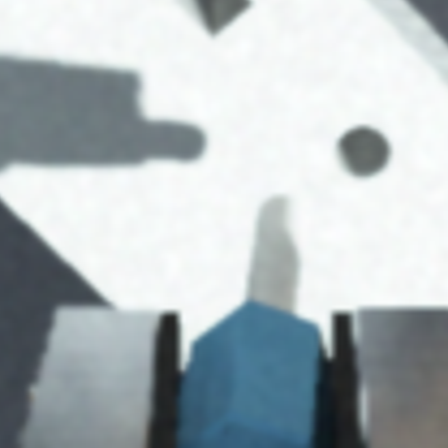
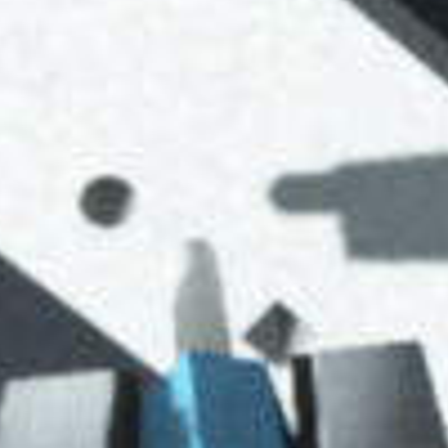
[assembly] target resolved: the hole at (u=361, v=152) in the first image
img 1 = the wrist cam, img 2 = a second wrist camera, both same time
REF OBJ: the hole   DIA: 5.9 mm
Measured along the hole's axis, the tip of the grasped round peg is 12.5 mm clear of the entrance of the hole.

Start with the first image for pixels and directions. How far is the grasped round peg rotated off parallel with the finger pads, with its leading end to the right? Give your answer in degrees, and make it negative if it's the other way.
+4

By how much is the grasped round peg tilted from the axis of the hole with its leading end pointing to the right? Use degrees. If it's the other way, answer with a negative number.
+4

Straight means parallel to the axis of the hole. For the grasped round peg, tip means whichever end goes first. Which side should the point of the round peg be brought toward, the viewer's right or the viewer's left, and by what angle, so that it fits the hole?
The viewer's left, 4°

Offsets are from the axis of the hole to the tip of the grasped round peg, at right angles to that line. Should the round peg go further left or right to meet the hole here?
right

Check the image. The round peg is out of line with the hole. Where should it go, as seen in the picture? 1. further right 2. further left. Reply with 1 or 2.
1
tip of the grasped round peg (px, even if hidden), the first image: x=281, y=213
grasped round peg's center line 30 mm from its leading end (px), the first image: x=259, y=394
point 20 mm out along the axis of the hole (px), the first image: x=373, y=254
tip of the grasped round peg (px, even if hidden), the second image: x=191, y=257
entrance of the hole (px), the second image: x=108, y=203
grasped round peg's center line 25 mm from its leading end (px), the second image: x=212, y=409
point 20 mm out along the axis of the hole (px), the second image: x=98, y=309
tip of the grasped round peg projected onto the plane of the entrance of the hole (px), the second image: x=192, y=194
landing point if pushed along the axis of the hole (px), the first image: x=280, y=152
